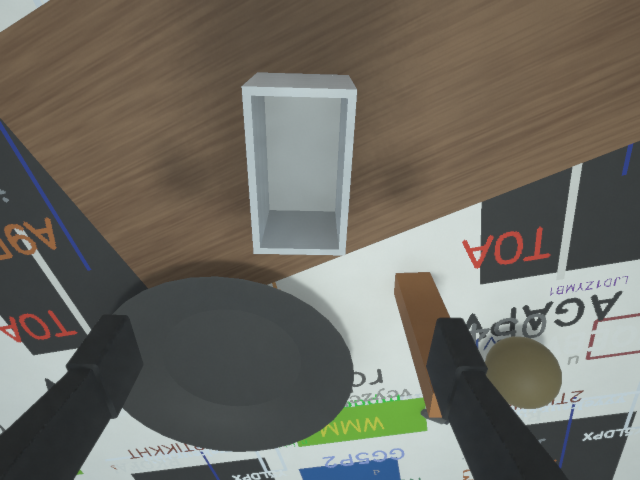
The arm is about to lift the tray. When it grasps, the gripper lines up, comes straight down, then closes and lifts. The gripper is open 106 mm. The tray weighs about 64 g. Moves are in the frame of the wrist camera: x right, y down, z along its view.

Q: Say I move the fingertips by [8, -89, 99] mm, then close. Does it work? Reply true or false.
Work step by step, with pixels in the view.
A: Open fingertips: [226, 155] and [396, 158]
Their height above the table: 13 mm
Way in: clear.
The fingers overlap it by 41 mm from their tips.
Width at the pads: 54 mm
Once gripped, the pads press on it head-on.
Weight: about 64 g
Center of mass: [301, 161], 1 mm horizontally from the middle of where it's gripped
The pads can hold that.
Answer: true

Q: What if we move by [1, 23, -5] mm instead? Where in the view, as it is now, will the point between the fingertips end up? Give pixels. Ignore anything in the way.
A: [287, 412]

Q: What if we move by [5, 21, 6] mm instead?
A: [299, 392]

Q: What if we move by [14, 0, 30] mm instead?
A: [322, 323]
